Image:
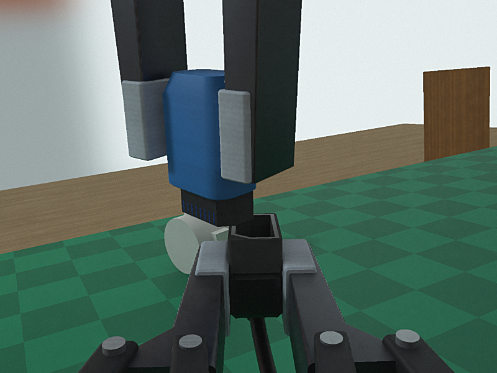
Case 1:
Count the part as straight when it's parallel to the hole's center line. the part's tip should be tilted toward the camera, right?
yes
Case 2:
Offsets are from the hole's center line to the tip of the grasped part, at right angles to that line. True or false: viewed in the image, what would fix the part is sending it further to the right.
True
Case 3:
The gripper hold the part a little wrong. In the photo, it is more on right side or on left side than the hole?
Left side
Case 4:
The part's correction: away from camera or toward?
Away from the camera.
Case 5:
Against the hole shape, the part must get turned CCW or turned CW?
CW
